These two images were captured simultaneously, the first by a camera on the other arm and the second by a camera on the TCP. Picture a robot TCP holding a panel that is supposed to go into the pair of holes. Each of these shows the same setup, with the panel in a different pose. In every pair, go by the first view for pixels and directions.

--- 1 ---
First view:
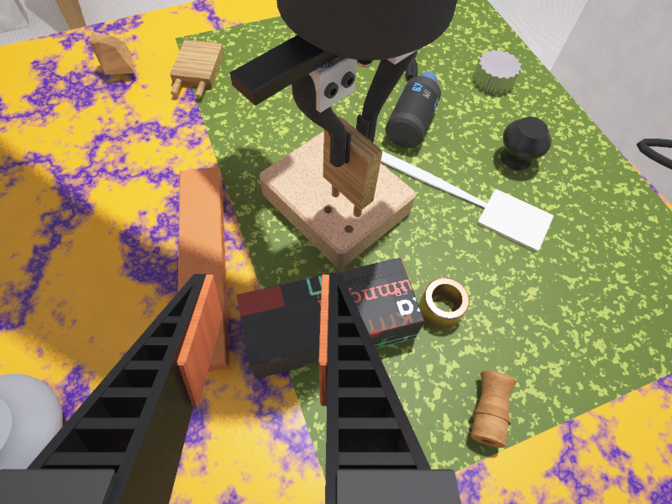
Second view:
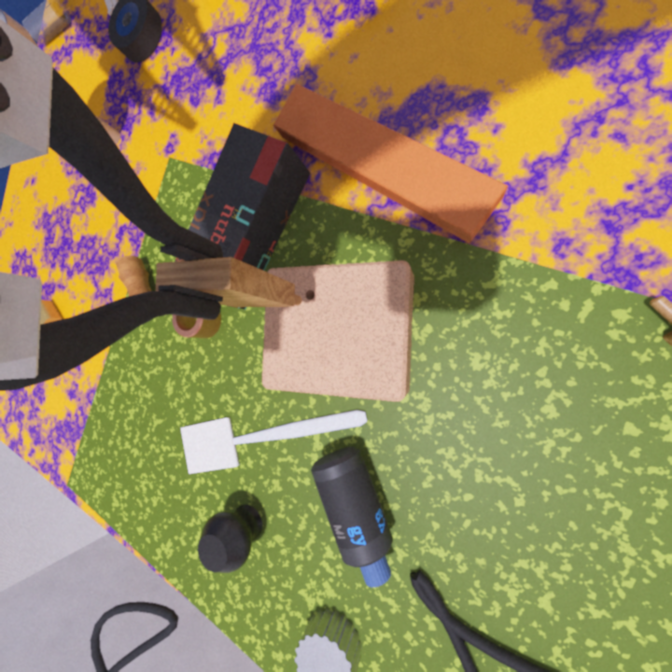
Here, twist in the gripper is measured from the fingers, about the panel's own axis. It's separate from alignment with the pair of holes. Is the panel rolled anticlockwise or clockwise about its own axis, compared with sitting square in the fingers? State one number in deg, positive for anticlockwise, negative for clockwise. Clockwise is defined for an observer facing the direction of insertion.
0
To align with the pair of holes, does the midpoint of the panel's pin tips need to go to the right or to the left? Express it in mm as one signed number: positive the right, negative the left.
-3.8
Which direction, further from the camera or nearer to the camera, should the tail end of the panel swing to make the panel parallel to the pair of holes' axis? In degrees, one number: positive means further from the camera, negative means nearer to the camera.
0
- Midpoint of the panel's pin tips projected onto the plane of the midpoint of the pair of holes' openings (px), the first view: (345, 215)

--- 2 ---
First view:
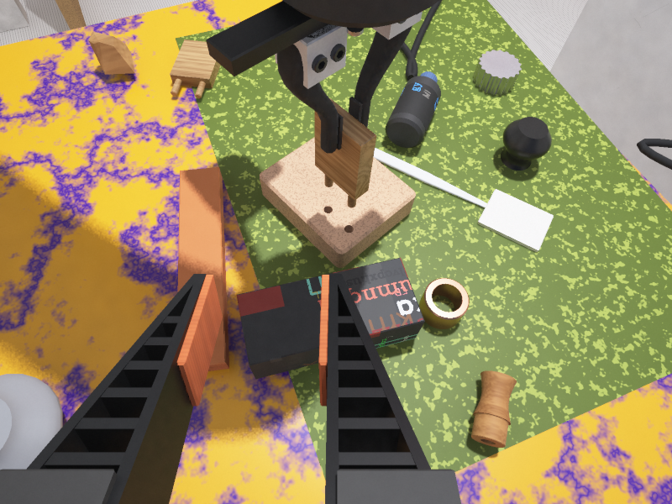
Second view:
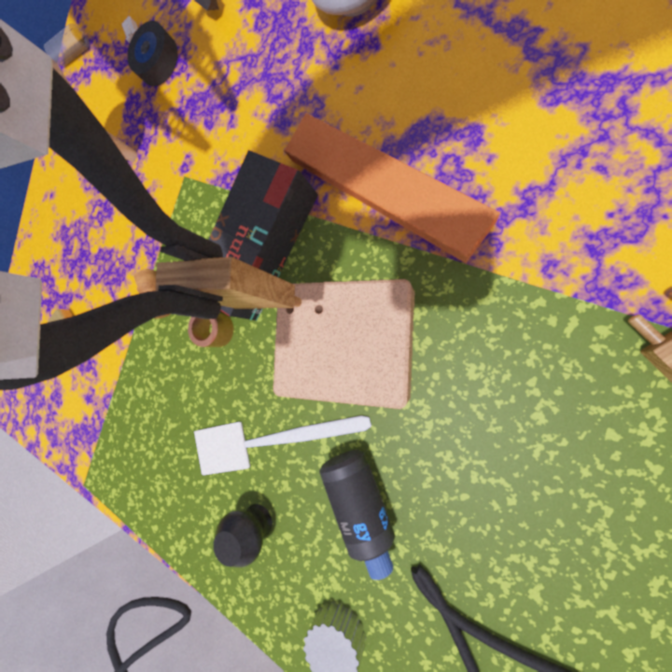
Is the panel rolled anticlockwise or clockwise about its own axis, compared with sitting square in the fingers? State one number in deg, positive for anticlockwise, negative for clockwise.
0
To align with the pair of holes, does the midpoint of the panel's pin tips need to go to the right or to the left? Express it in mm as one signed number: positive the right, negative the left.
0.0
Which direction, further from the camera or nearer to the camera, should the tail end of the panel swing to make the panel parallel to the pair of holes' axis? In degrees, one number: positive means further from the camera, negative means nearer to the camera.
0
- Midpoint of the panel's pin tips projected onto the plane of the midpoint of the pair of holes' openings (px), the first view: (338, 219)
